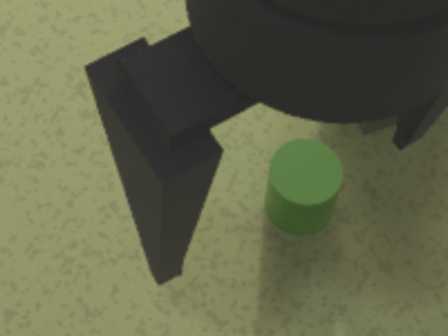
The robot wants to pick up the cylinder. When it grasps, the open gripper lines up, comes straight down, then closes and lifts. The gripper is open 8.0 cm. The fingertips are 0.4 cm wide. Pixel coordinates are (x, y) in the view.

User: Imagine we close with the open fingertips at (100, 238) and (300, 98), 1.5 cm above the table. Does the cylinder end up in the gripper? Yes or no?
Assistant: No
